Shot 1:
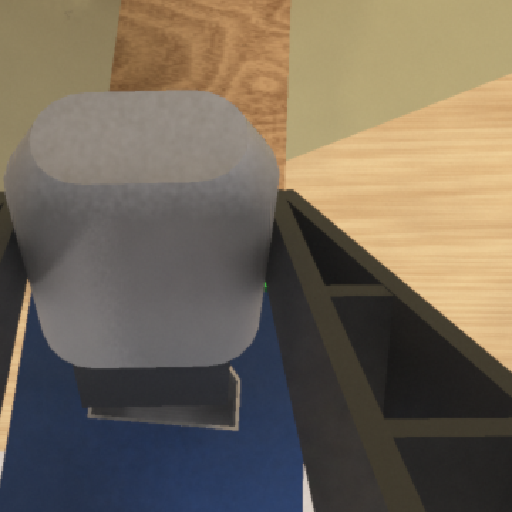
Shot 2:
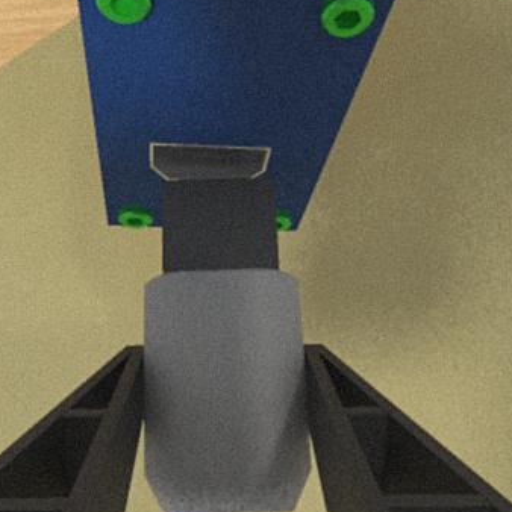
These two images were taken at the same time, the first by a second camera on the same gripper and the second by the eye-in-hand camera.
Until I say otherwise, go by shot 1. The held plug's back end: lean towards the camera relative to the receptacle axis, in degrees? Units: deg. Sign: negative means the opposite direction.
-2
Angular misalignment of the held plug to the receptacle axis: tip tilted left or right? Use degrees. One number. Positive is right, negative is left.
1
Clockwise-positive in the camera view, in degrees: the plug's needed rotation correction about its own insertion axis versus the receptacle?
6°
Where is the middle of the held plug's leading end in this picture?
(154, 371)
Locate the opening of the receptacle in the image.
(166, 383)
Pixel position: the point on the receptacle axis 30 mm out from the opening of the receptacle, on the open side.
(165, 288)
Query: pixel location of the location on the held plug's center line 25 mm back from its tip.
(148, 280)
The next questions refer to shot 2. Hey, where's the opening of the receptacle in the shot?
(208, 164)
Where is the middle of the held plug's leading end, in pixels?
(218, 192)
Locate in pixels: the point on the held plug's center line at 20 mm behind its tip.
(222, 307)
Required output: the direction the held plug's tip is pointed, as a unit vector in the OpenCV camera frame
[-0.04, -0.96, 0.27]
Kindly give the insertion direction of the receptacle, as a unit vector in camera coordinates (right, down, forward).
[-0.02, -0.95, 0.31]
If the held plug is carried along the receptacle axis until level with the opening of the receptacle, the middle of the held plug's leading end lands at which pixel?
(217, 163)
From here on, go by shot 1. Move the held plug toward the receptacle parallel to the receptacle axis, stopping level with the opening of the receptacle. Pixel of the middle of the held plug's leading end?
(154, 386)
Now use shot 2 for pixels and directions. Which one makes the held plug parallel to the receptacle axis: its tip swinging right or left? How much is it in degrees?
1 degree right
